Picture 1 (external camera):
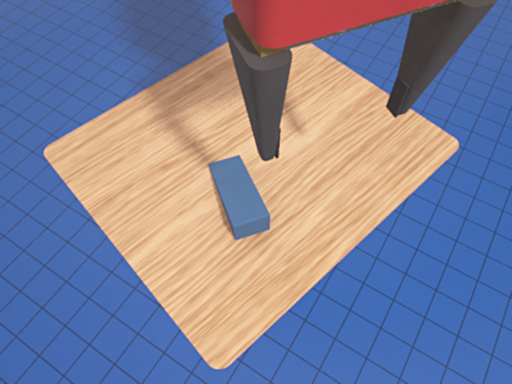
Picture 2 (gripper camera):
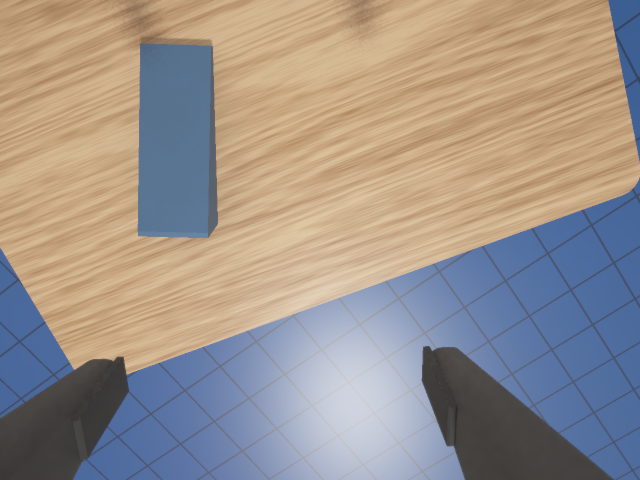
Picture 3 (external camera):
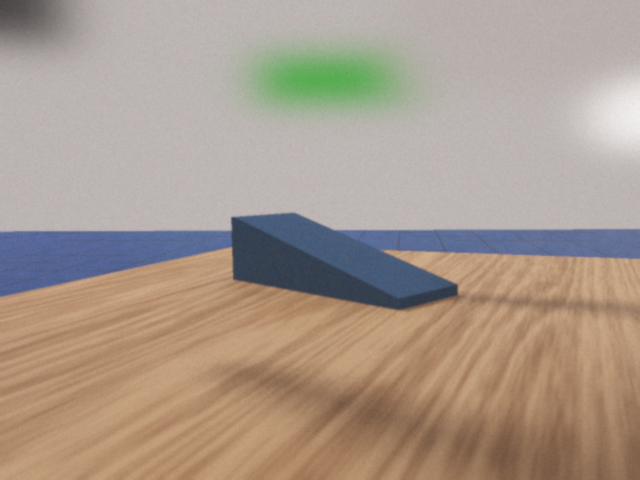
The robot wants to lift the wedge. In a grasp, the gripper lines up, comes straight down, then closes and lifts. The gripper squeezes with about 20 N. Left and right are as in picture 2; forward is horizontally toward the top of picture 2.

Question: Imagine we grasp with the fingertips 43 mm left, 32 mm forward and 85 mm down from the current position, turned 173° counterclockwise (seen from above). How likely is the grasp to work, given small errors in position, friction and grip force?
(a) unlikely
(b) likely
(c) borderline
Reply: c
